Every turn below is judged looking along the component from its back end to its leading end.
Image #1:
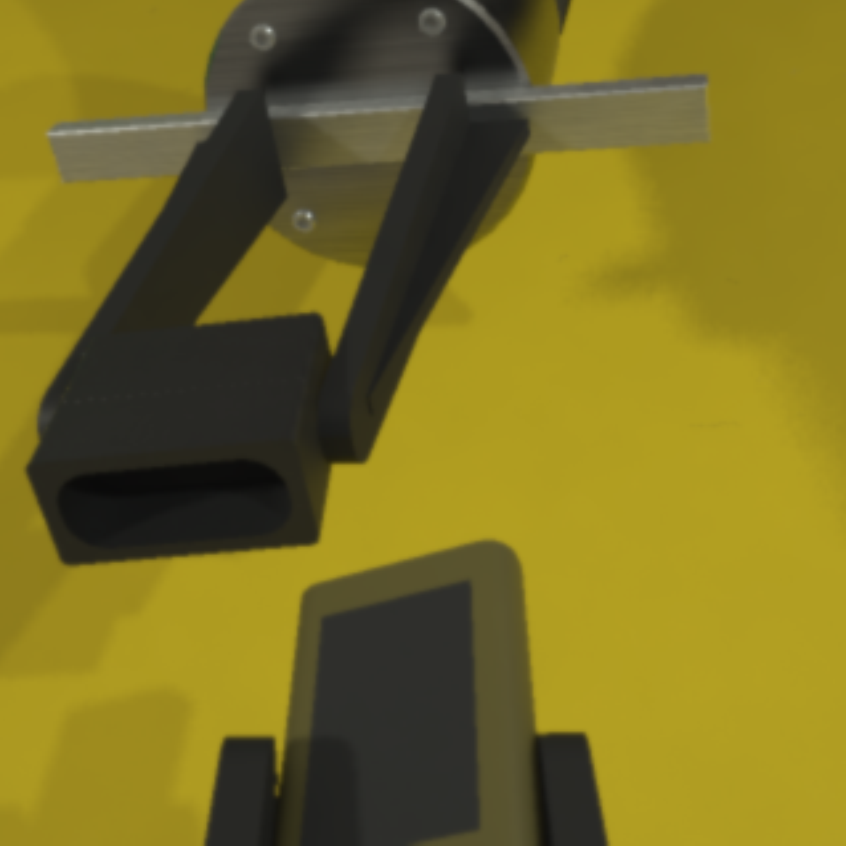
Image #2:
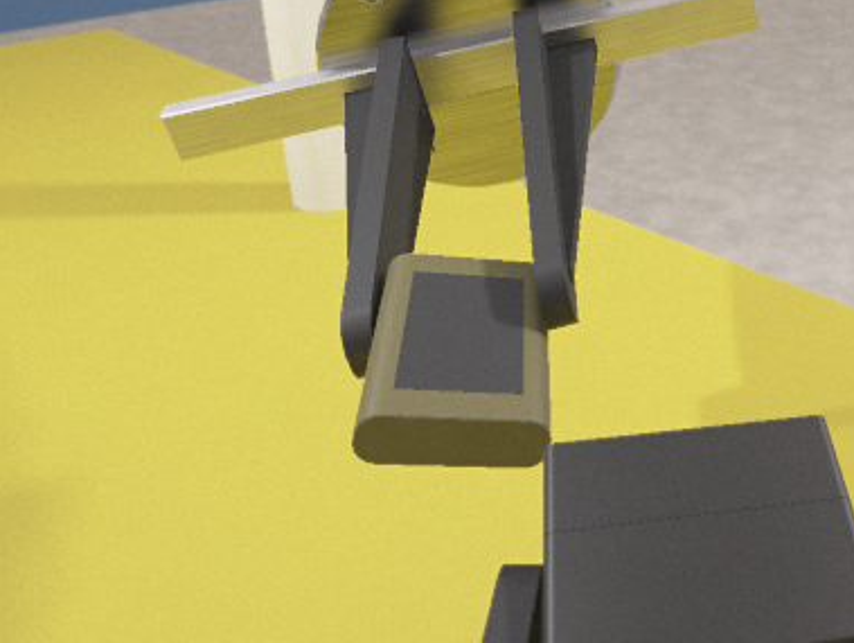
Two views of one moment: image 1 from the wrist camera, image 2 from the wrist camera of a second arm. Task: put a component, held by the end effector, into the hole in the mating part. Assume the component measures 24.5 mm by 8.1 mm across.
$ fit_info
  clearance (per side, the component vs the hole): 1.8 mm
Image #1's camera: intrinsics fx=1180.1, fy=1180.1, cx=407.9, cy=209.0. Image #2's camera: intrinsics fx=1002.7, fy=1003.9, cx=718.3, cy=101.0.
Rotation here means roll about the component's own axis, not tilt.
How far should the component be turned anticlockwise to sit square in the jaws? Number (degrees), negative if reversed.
-21
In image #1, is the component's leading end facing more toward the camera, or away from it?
away
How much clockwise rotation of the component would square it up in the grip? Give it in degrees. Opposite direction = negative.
21
